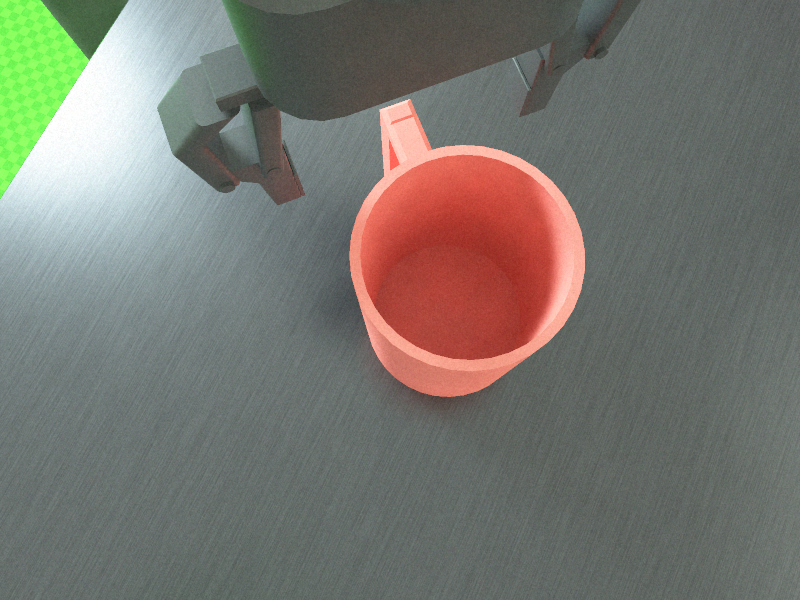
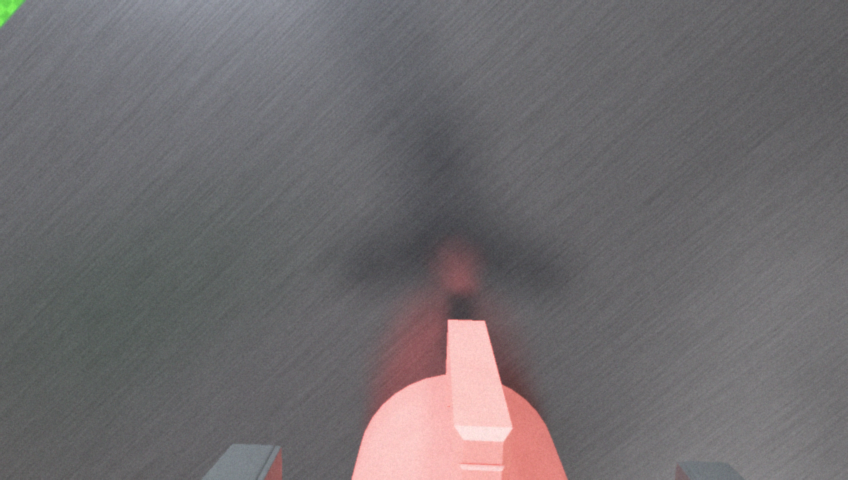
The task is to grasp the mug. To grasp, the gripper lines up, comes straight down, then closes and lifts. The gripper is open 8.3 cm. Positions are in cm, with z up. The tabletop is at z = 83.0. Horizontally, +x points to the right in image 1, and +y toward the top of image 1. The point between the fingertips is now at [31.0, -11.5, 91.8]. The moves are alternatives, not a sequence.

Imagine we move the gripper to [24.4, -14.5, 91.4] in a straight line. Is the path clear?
No

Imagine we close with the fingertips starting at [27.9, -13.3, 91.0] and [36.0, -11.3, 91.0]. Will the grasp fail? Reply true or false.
false

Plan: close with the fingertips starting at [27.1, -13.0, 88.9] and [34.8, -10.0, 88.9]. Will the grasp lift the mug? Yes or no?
Yes
